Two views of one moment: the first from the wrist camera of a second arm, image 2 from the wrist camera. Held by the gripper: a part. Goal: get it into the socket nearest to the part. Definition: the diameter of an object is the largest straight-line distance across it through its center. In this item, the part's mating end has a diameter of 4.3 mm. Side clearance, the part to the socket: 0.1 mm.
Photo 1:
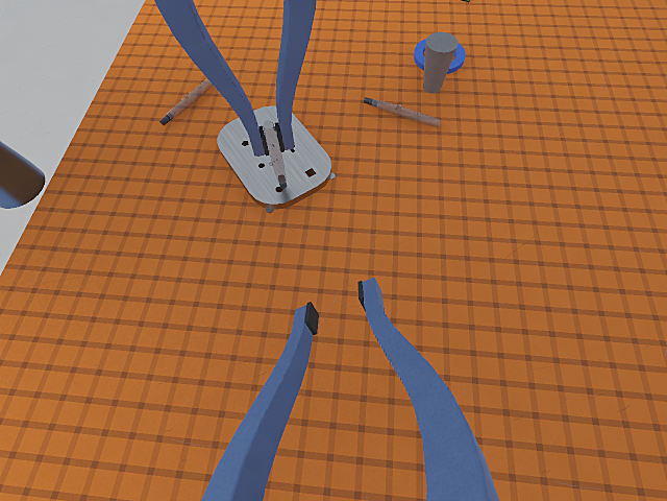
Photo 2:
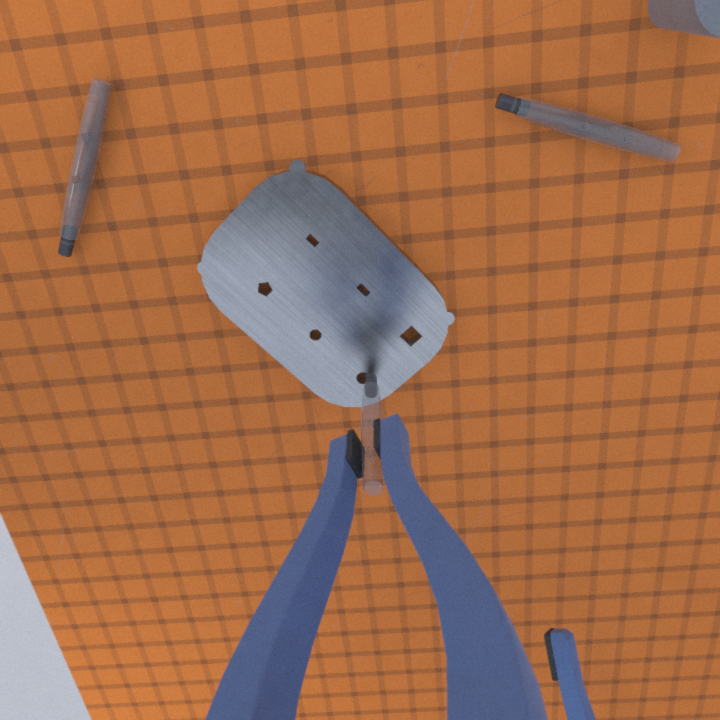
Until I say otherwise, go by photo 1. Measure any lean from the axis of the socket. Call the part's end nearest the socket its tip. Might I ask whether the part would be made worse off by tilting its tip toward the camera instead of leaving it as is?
No
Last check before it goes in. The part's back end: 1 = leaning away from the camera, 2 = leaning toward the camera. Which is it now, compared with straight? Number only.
2
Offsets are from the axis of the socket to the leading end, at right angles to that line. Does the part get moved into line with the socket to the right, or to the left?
left
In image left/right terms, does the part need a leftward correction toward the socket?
Yes
